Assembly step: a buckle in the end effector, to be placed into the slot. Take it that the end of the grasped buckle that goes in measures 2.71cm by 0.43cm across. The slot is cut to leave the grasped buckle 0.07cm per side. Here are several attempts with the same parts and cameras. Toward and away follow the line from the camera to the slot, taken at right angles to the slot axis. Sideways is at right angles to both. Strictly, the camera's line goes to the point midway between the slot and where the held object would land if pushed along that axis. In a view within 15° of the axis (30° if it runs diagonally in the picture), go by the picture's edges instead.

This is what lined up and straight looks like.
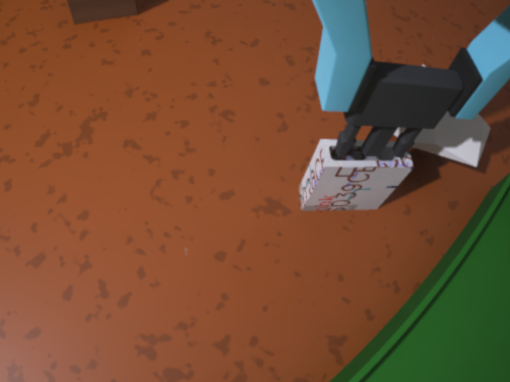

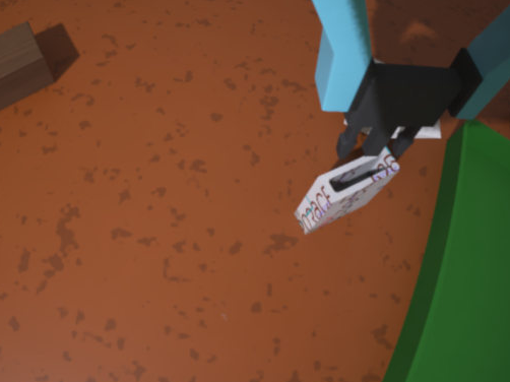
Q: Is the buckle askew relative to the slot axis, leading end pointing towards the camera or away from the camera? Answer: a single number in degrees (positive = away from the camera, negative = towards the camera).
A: 0

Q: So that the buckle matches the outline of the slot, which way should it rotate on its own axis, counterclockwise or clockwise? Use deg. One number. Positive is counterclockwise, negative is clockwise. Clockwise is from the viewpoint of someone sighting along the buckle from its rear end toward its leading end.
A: 21

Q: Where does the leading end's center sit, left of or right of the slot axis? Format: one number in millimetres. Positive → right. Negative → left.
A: -2

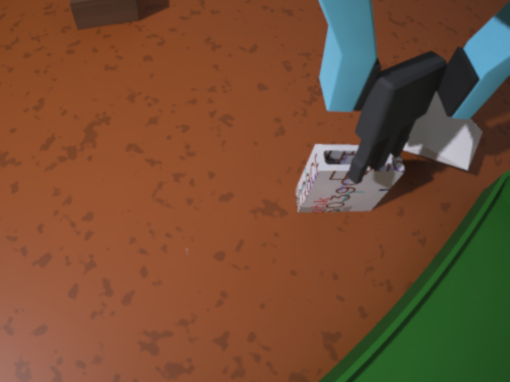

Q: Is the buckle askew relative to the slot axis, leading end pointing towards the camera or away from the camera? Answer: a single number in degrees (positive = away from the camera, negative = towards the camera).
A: -9

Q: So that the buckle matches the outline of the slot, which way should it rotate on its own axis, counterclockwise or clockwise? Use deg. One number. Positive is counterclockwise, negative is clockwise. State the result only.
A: -32

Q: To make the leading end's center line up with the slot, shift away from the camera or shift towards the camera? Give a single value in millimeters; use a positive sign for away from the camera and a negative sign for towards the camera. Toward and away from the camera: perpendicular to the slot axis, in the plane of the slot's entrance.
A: 6

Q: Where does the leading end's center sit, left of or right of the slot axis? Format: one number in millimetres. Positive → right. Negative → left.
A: 5

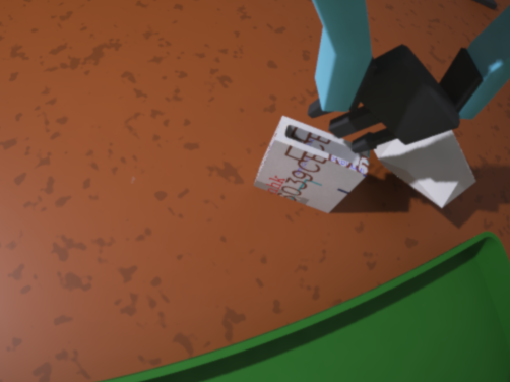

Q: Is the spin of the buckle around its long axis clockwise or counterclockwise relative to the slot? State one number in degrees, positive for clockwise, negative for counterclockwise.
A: -1

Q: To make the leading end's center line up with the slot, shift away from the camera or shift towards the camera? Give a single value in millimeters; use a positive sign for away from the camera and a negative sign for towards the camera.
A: -2
